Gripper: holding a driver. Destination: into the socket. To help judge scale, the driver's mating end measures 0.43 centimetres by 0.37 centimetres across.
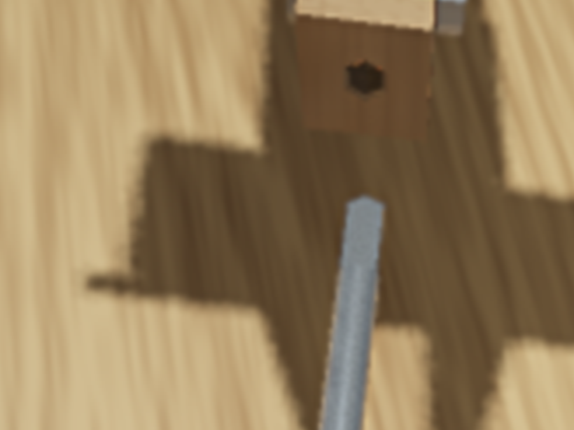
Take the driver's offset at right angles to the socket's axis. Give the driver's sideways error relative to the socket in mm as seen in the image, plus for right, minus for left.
+1.9 mm
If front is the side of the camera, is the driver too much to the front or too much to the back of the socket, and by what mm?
Too much to the front, 1.5 mm.
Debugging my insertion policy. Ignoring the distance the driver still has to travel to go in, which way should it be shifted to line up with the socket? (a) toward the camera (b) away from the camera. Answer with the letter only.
b
